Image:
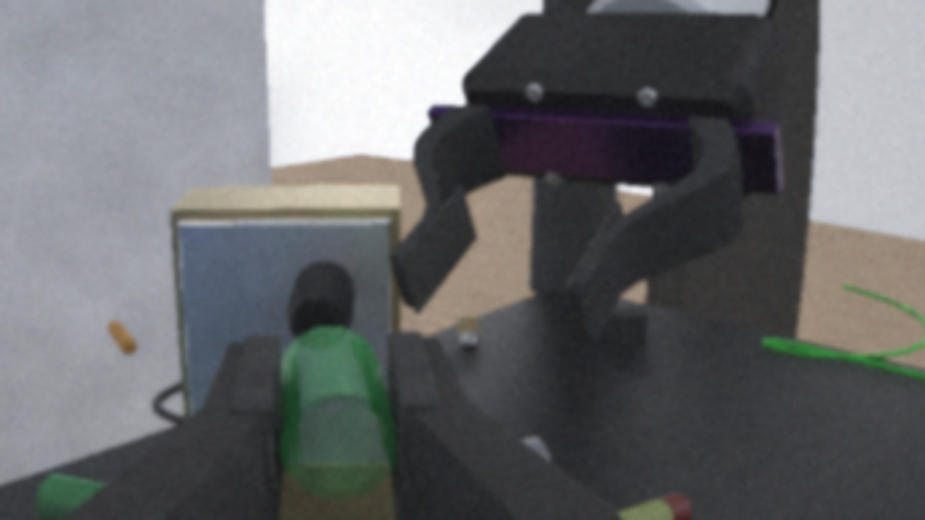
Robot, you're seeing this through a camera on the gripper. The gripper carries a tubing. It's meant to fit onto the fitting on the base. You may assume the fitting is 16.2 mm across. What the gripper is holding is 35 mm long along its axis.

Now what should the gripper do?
Swing the tubing's tail end 6° to the left, pivoting on its leading end. Move the tubing 4.4 mm to the left and 0.8 mm away from the viewer. Then slide it straight on.

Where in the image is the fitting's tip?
[317, 324]

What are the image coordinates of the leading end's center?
[329, 372]

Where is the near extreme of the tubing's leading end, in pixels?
[338, 326]

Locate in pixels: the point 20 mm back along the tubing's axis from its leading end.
[335, 412]

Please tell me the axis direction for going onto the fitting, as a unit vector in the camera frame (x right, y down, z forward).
[0.06, -0.26, 0.96]

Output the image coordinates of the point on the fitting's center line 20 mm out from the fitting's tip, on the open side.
[311, 354]

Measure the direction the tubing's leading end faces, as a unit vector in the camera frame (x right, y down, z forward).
[-0.04, -0.26, 0.97]

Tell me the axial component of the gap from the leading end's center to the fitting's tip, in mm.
30.4

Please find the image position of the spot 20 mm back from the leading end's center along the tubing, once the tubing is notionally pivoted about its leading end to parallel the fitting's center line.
[323, 413]

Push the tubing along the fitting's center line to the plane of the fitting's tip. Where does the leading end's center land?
[336, 324]
